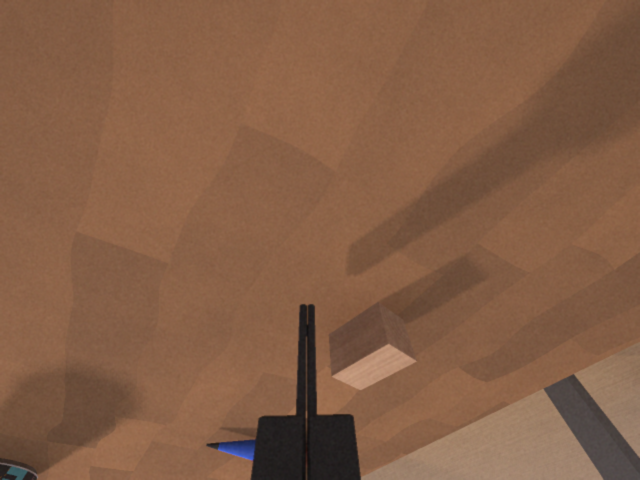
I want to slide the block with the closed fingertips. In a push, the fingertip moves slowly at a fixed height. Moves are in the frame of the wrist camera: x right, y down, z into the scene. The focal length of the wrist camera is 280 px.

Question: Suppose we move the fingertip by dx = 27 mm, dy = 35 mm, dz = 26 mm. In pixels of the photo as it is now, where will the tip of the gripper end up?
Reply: (356, 366)

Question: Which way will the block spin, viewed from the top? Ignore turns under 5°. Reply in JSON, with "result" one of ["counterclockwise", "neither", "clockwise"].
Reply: {"result": "counterclockwise"}
